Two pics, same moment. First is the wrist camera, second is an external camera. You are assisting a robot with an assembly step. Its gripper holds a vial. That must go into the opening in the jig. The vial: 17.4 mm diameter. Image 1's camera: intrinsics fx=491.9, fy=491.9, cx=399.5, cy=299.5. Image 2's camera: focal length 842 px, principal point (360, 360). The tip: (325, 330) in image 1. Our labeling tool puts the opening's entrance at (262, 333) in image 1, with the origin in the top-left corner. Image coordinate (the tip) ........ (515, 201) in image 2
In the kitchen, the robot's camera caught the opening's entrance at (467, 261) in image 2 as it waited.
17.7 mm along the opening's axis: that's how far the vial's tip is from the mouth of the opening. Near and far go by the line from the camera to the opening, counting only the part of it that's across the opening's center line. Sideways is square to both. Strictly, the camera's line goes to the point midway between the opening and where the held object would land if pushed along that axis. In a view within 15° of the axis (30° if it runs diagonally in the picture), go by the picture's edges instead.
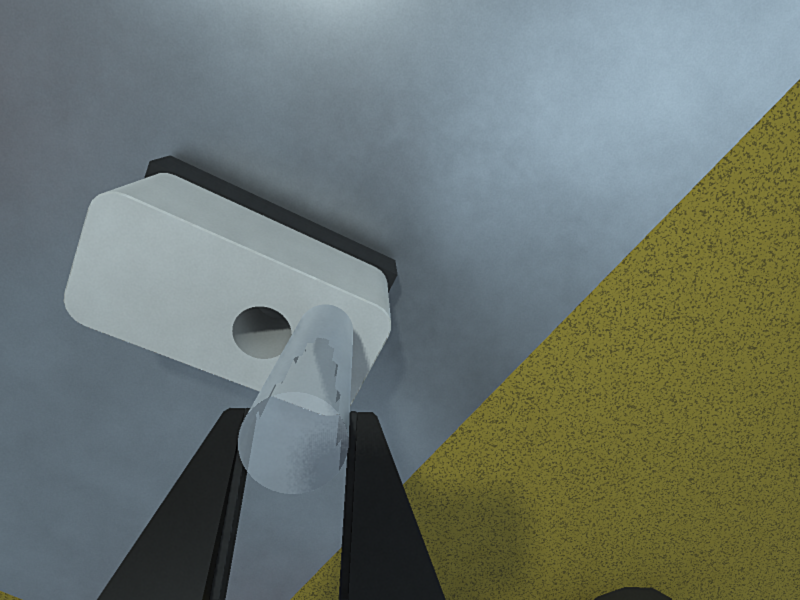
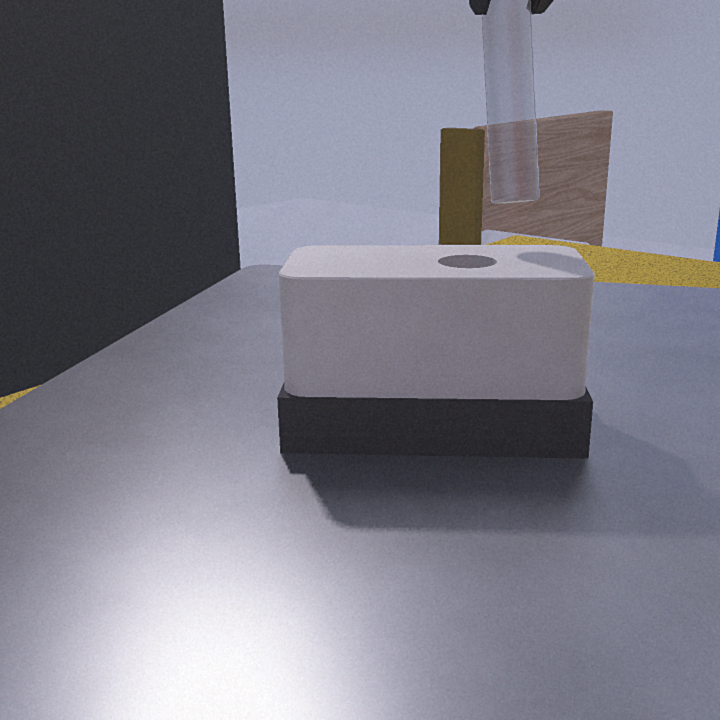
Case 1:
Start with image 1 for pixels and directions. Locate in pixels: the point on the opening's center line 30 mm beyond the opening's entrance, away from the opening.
(242, 377)
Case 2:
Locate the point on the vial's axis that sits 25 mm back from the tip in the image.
(319, 352)
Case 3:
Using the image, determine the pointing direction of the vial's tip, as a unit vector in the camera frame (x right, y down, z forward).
[-0.08, -0.17, 0.98]
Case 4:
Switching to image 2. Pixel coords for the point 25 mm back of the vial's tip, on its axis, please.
(511, 131)
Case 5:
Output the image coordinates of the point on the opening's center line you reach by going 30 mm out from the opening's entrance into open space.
(469, 174)
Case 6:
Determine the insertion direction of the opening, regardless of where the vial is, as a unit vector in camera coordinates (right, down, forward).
[0.02, 0.94, 0.34]
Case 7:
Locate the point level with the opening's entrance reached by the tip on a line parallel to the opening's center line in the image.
(513, 249)
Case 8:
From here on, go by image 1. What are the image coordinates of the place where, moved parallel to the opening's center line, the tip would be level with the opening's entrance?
(329, 308)
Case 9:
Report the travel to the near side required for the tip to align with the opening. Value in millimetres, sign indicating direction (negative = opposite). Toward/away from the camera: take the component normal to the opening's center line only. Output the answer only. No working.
-16.9
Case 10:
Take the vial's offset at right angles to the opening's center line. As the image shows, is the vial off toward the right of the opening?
Yes
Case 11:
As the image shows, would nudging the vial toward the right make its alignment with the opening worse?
Yes
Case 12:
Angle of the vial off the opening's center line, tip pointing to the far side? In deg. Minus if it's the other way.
12
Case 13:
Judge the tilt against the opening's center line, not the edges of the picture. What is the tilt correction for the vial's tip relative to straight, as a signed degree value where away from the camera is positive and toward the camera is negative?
-12°
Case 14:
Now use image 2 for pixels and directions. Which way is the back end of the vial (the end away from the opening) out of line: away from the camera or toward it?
Away from the camera
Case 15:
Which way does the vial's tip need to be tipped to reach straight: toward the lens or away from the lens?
Away from the lens, by 11°.
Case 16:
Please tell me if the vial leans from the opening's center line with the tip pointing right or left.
Right
